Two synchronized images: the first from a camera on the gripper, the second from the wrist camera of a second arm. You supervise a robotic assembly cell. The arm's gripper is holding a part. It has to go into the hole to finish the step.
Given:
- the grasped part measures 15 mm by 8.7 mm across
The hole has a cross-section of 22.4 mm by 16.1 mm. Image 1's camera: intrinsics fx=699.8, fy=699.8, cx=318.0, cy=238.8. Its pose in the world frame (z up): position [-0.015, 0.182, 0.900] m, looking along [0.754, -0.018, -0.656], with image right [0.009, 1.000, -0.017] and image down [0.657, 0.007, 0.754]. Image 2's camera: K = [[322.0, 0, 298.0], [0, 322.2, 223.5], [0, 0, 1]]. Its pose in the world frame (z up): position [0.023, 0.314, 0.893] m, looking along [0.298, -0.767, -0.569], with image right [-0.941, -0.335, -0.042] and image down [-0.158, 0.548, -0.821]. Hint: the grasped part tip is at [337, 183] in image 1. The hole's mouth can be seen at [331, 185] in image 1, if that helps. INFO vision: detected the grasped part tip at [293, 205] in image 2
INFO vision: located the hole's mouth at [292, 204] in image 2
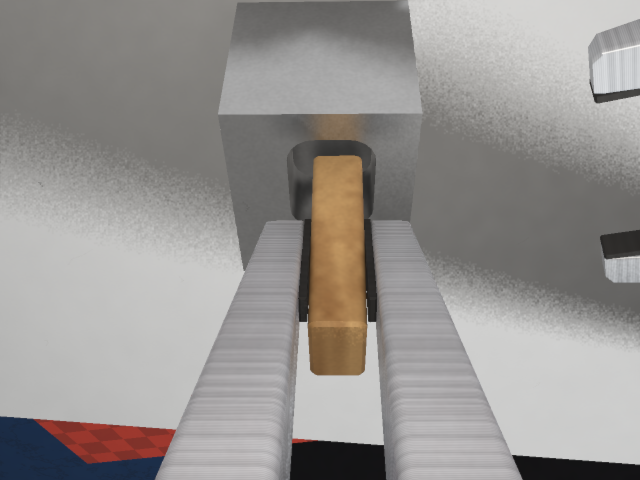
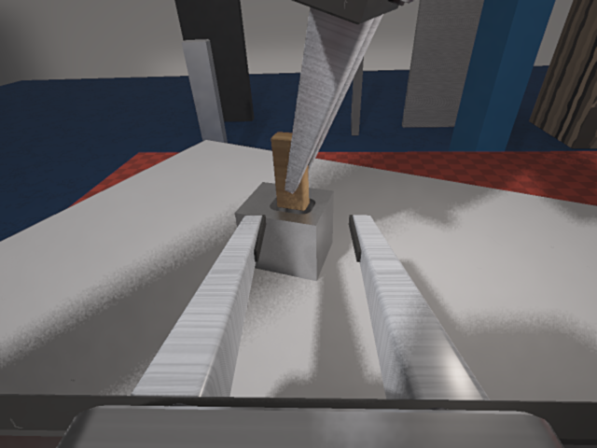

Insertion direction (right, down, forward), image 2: [0.04, 0.82, 0.57]
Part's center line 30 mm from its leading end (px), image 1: [337, 317]
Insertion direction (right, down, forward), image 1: [0.02, -0.75, 0.66]
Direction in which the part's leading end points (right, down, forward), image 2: [0.04, 0.82, 0.57]
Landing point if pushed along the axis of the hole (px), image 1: [337, 183]
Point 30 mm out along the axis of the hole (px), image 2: [289, 148]
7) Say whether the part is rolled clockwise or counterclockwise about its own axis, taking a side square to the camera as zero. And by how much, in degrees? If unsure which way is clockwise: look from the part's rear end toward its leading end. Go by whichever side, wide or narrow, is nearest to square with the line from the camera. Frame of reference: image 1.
Counterclockwise, 0.1°
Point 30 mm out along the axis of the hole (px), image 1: [330, 319]
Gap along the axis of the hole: 0.2 mm
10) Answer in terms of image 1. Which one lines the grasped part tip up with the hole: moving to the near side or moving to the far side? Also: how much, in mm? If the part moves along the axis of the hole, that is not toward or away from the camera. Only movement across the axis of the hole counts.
Far side, 0.7 mm
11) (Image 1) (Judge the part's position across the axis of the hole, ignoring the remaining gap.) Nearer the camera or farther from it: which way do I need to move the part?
Farther from it.
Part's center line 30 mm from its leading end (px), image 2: [289, 149]
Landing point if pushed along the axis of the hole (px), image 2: [293, 205]
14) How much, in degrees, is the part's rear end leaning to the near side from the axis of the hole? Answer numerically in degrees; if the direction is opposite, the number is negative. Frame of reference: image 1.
-0.2
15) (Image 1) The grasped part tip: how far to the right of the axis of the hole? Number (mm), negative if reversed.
1.1
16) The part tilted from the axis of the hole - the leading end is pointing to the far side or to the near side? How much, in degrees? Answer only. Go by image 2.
Near side, 0.2°
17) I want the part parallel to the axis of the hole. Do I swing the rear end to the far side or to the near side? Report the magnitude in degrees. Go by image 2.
Near side, 0.2°
